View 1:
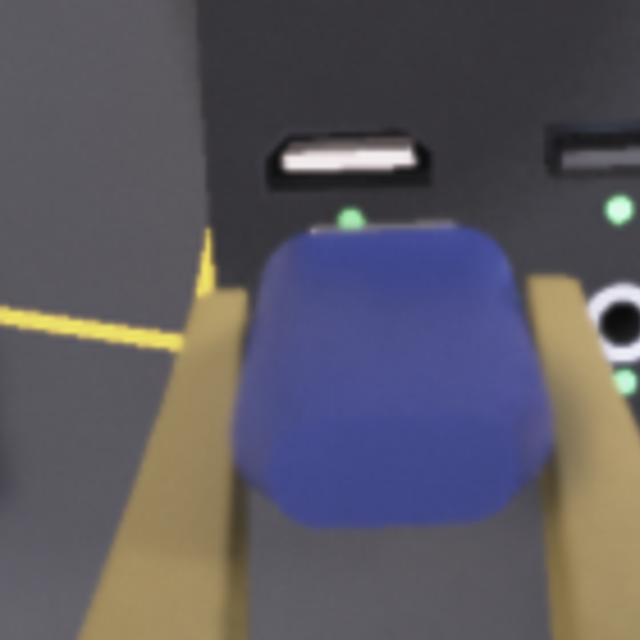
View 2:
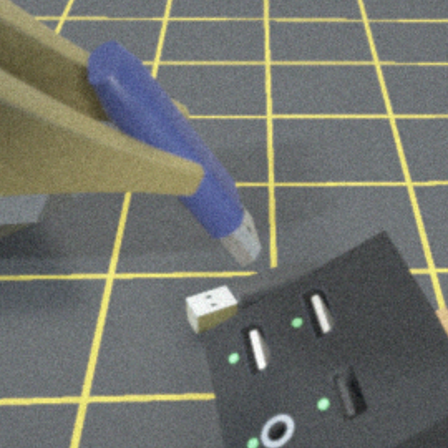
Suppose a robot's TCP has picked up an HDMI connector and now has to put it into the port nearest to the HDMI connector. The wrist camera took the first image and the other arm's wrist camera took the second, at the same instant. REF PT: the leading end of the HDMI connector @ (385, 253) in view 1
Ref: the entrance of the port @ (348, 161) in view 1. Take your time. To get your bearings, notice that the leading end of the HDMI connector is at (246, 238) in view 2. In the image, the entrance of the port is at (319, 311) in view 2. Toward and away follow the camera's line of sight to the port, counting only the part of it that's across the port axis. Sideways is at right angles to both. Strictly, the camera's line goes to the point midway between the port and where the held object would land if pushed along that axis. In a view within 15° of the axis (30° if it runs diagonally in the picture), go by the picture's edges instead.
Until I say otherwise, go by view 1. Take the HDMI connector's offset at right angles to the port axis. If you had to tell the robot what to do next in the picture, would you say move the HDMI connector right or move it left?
I'd say move it left.
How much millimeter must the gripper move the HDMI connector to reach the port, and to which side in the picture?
4.1 mm to the left
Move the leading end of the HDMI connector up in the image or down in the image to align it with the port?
Up
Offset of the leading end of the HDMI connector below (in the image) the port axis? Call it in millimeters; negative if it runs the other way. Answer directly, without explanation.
2.1
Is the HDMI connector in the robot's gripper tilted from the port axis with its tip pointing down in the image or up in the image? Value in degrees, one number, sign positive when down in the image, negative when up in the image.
-1
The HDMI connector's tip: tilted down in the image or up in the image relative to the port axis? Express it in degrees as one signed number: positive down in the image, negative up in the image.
-1
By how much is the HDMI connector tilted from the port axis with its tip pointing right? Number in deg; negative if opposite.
-2
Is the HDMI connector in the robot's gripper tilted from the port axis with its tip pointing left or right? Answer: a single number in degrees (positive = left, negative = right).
2
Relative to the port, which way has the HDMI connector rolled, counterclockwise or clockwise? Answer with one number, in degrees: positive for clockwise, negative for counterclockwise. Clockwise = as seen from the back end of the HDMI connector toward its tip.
1
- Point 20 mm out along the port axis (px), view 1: (335, 201)
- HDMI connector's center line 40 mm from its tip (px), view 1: (392, 426)
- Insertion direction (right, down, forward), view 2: [0.43, 0.72, 0.54]
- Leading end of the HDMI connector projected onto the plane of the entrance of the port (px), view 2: (313, 329)
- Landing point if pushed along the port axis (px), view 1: (395, 185)
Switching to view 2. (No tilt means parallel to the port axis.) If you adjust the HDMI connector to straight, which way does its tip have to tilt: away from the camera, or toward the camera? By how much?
Toward the camera, 2 degrees
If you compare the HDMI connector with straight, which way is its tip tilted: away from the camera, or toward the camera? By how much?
Away from the camera, 2 degrees
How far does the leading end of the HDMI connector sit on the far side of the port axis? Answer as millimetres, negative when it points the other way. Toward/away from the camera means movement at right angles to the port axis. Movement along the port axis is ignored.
-3.5
